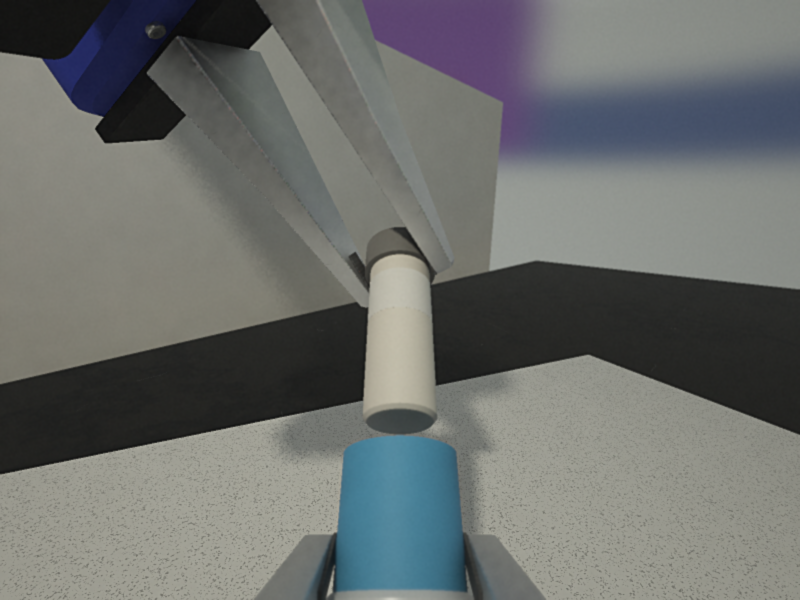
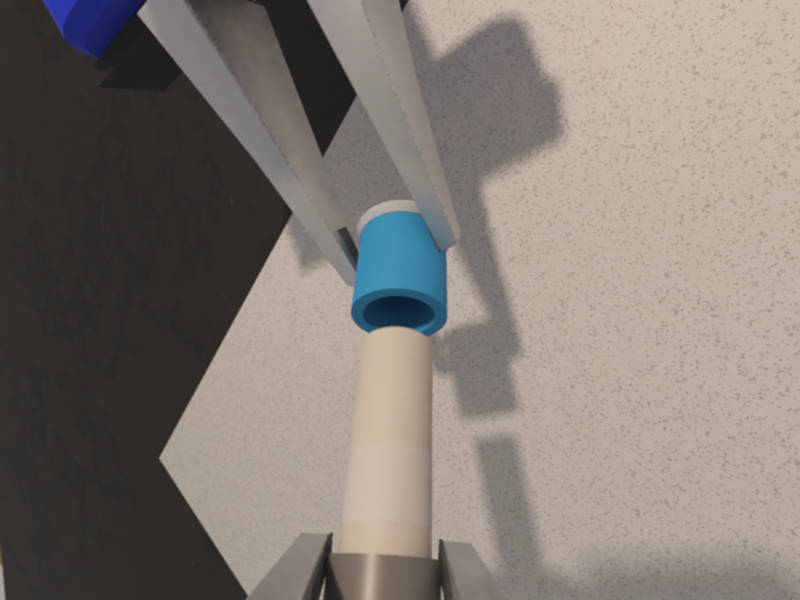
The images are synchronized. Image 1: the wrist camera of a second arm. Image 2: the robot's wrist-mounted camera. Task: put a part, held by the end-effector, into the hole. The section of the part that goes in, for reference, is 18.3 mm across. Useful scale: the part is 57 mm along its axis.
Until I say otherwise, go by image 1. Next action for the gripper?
It's lined up and straight, so push it straight in.
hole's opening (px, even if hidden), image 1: (400, 455)
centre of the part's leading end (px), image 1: (400, 422)
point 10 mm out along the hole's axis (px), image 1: (400, 414)
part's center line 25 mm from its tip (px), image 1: (400, 335)
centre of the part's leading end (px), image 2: (397, 342)
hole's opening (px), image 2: (399, 316)
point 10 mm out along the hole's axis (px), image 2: (397, 349)
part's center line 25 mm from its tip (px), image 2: (391, 440)
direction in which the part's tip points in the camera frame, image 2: [0.05, -0.82, 0.56]
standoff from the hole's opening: 8.0 mm
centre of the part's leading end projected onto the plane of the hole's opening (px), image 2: (399, 316)
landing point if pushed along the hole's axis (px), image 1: (400, 455)
